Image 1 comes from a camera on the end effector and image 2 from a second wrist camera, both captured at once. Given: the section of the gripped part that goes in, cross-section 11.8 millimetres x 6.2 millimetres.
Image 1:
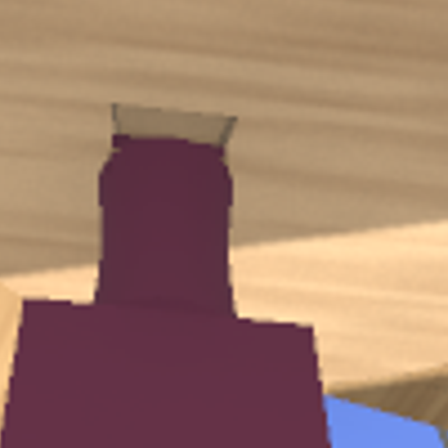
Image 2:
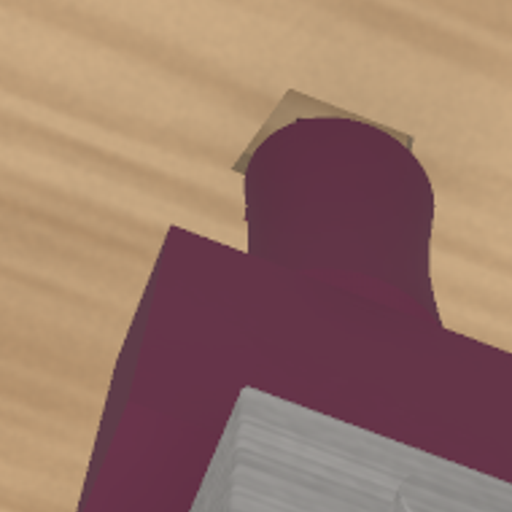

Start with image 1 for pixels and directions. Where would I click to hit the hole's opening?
[170, 142]

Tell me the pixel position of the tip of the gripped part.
[166, 165]

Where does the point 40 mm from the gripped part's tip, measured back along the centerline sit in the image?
[162, 393]

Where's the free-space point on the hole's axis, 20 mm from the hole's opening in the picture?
[169, 234]

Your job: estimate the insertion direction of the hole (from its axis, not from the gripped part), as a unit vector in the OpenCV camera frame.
[0.00, -0.57, 0.82]

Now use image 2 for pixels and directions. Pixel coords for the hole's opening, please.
[332, 157]

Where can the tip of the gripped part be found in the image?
[339, 174]

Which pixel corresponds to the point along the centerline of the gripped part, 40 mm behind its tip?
[337, 404]

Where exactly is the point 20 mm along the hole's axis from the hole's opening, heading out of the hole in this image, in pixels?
[330, 251]

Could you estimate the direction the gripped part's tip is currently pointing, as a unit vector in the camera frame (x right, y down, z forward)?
[0.01, -0.37, 0.93]

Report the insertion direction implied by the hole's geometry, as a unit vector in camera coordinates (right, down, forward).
[0.01, -0.38, 0.93]

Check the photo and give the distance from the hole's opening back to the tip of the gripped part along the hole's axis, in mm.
5 mm

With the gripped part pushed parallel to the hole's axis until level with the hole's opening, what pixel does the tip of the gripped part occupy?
[339, 154]

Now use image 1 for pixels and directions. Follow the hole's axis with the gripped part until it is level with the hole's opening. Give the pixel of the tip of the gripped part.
[166, 145]

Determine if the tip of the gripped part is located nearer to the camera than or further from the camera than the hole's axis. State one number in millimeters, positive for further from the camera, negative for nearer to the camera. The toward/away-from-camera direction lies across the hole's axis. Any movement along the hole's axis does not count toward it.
0
